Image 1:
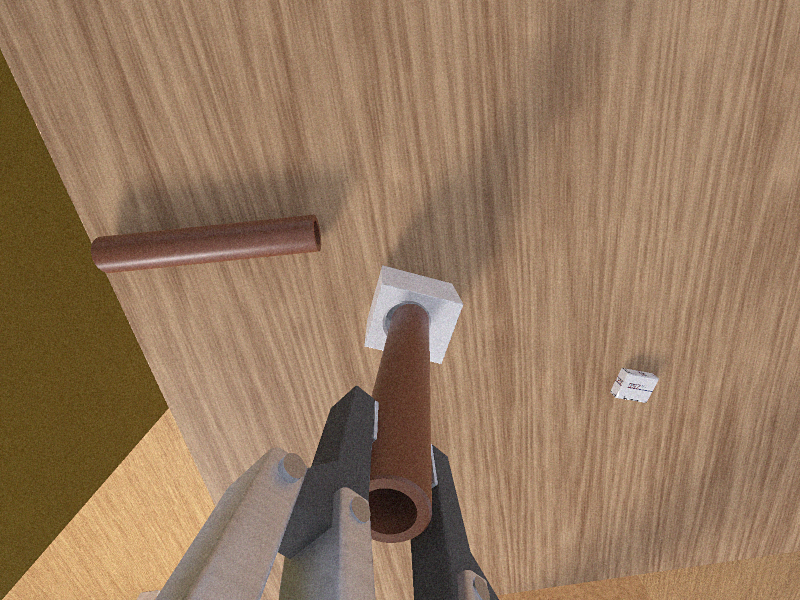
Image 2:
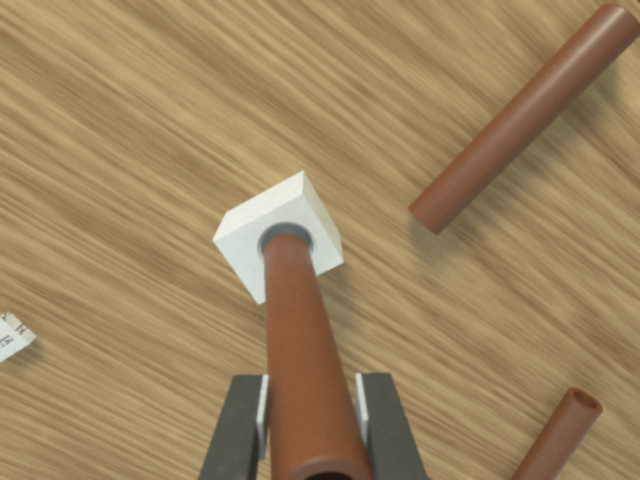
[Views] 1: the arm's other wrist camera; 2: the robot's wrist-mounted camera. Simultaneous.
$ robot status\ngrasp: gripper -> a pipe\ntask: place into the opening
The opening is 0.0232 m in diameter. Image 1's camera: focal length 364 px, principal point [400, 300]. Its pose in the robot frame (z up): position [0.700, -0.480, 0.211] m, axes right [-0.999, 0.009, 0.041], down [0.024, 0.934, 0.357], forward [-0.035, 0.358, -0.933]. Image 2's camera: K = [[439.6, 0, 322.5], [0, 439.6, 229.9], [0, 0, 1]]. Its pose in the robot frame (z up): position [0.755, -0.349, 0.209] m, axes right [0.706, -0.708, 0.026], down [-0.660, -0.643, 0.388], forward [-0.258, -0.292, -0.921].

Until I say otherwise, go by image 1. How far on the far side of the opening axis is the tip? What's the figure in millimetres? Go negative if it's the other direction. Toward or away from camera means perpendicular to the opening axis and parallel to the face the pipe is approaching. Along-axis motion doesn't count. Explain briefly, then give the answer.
Image 1: tip at [410, 321], opening at [406, 323]
Image 2: tip at [286, 255], opening at [287, 249]
Let g be the gap along the axis, d the offset away from image 1's camera, and s the offset to the right in image 1
s ≈ 1.9 mm
In image 1 it looks -0.6 mm out along the axis: 0.42 g + 0.91 d - 0.01 s = -0.6
In image 2 it looks 2.7 mm out along the axis: 0.43 g - 0.44 d + 0.79 s = 2.7
Solving: g = 1.5 mm, d = -1.3 mm
Answer: -1.3
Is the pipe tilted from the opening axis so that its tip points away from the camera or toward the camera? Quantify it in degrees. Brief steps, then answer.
If it were straight, the pipe would be seen about 25° from end-on
It's seen about 22° from end-on
Its tail end leans 25 - 22 = 3° toward the camera, so its tip points away from the camera
Answer: Away, 3°
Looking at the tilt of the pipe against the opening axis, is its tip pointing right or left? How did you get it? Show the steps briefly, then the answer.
Tip at [410, 321]
50 mm back along its center line: [404, 368]
If it were straight, that would be at [418, 373]
The difference has a component of 13.0 px left
At about 2.5 px/mm, that's 13.0 / 2.5 = 5.2 mm
Its tail end leans asin(5.2 / 50) = 6° that way, so its tip points right
Answer: Right
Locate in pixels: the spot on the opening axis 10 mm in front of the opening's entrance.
[408, 331]
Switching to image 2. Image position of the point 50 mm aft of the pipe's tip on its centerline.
[296, 315]
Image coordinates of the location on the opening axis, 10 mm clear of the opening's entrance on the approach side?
[285, 259]
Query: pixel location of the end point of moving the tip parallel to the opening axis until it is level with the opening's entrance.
[286, 253]
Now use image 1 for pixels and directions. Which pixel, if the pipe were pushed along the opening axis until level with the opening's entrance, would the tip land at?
[410, 320]
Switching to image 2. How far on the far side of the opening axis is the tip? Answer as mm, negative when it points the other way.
2.3
